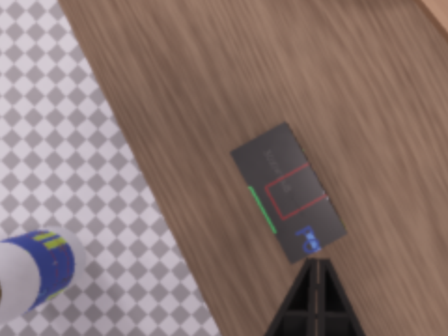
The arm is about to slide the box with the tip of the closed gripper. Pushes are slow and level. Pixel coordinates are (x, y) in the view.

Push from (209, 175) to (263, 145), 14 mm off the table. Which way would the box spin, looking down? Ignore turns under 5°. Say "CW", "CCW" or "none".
CW

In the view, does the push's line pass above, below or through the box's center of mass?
Above it

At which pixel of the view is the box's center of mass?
(289, 190)

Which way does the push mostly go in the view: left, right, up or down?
right
